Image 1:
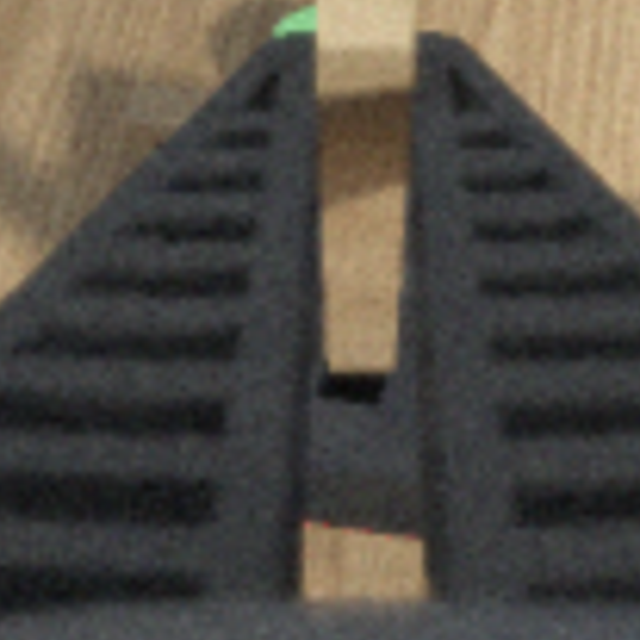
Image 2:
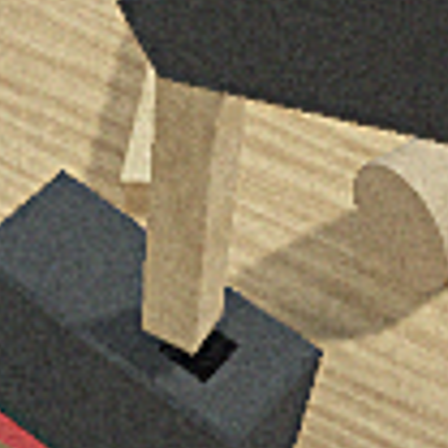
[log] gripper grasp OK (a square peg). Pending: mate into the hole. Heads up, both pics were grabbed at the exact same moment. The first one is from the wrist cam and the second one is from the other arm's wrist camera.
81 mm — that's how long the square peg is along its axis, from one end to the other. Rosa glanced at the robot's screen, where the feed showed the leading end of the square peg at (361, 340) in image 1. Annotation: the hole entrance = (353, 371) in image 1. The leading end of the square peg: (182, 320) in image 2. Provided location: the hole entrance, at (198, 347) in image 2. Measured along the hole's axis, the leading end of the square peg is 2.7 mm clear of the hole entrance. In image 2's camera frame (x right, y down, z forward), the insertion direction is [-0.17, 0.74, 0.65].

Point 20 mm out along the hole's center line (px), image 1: (352, 324)
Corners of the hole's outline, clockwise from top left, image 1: (326, 336), (391, 346), (381, 407), (314, 397)
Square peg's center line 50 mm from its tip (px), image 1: (363, 168)
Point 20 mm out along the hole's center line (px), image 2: (214, 265)
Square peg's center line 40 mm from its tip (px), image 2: (198, 129)
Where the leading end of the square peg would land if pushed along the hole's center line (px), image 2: (180, 331)
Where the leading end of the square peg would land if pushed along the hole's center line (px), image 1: (361, 346)
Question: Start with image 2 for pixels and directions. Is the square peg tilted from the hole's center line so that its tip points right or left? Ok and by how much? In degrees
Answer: Right, 3°
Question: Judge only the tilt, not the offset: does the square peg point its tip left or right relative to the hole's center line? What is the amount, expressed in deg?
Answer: Right, 3°
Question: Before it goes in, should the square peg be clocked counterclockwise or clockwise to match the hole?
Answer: clockwise
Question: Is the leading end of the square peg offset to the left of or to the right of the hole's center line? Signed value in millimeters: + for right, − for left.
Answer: -3
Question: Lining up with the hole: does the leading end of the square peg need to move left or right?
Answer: Right
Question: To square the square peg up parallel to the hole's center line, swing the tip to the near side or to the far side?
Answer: Far side
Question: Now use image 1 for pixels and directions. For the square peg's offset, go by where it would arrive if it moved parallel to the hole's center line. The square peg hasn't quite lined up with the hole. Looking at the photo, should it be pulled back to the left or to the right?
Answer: It should be pulled back to the left.
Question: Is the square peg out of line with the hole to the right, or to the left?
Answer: right
